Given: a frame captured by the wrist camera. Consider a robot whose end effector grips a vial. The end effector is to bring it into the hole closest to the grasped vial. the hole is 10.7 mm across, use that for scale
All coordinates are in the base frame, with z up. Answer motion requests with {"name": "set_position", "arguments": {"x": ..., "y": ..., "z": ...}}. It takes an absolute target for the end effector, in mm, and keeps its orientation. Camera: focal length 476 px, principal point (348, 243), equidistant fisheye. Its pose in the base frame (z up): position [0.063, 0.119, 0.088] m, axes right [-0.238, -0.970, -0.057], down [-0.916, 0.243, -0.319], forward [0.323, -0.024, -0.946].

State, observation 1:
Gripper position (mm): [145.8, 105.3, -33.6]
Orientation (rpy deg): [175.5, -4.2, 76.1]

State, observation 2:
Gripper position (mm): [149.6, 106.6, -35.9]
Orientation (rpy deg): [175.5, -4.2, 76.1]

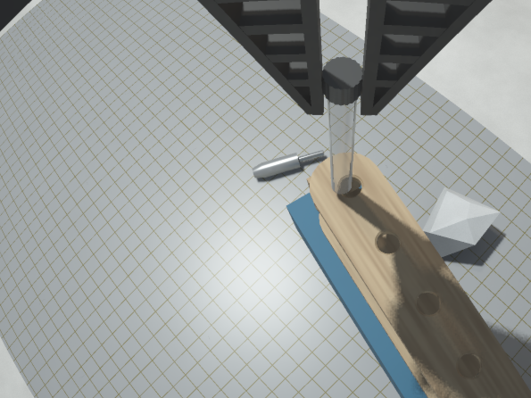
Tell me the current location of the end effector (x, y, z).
[149.6, 106.6, -35.9]
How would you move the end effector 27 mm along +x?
{"name": "set_position", "arguments": {"x": 176.6, "y": 106.6, "z": -35.9}}
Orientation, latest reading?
[175.5, -4.2, 76.1]
